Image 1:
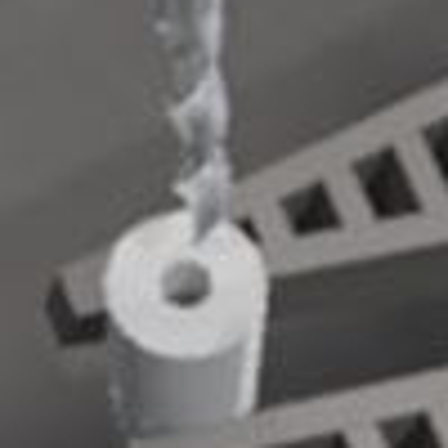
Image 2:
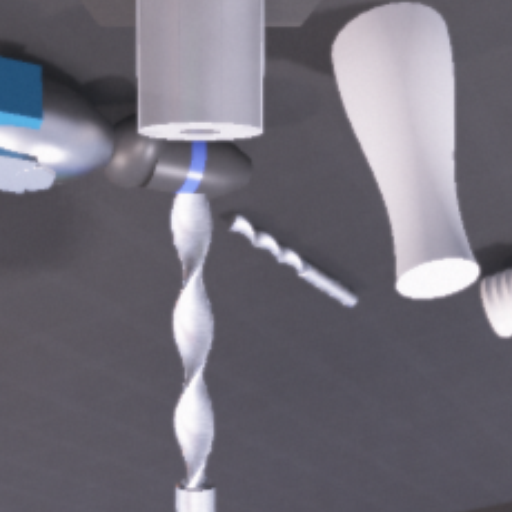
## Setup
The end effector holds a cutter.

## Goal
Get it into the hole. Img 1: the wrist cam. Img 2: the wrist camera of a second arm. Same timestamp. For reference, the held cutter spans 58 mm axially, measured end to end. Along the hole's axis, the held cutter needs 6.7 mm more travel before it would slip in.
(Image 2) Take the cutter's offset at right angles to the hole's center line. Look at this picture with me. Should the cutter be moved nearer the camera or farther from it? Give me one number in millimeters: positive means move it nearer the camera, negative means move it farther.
-1.9 mm
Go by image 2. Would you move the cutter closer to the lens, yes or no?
No
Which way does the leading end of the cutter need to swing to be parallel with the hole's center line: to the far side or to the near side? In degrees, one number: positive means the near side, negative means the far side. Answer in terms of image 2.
-4
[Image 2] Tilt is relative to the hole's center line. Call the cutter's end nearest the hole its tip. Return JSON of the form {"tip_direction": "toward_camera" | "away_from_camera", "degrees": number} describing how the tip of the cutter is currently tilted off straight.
{"tip_direction": "toward_camera", "degrees": 4}
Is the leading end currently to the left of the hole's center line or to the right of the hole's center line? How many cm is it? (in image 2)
Left, 0.09 cm
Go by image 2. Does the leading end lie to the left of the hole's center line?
Yes
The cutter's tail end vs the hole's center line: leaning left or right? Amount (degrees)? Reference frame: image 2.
Right, 1°
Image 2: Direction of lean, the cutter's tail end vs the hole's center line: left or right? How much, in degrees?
Right, 1°
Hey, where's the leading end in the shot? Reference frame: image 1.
[205, 228]
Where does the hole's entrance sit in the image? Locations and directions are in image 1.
[185, 284]
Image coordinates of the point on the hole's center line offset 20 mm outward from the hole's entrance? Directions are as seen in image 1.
[190, 156]
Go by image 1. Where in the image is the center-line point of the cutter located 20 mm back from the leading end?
[194, 96]
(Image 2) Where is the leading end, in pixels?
[191, 193]
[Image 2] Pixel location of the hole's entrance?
[200, 131]
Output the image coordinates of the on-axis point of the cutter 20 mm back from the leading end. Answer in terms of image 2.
[194, 379]
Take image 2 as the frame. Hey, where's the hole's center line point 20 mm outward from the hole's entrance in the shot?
[200, 318]
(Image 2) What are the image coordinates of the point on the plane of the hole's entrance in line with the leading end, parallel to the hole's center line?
[191, 129]
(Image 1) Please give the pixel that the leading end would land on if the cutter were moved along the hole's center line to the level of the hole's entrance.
[203, 267]
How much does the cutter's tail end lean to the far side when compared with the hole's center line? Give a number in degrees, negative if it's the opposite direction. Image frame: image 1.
-2
